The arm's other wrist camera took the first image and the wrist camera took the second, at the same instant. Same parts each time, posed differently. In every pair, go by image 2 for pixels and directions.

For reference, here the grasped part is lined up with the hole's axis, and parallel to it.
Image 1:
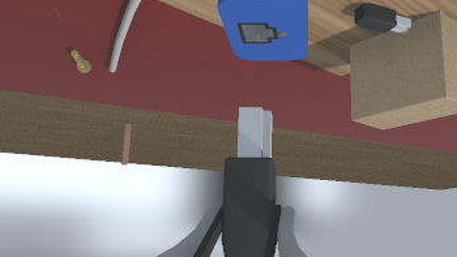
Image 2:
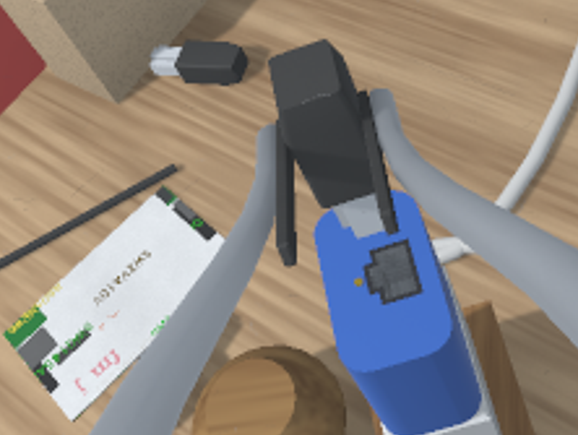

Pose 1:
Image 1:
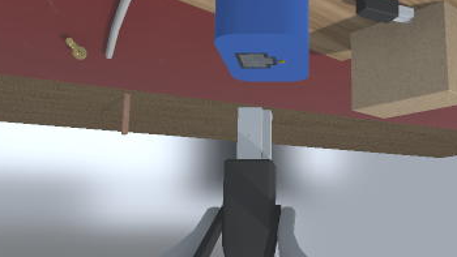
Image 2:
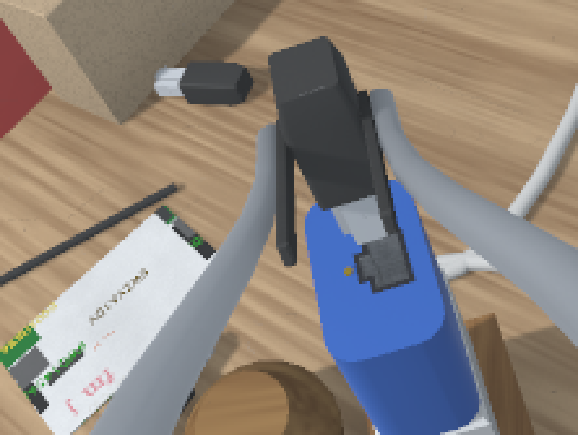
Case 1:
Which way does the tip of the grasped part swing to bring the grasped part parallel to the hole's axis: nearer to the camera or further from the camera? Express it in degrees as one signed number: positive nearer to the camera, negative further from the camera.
0
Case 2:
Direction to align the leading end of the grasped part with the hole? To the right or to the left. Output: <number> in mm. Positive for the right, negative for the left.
0.0
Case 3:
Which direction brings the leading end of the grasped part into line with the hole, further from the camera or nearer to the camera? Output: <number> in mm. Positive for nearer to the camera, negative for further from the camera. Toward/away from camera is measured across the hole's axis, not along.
-0.1
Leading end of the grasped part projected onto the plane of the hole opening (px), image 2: x=387, y=259
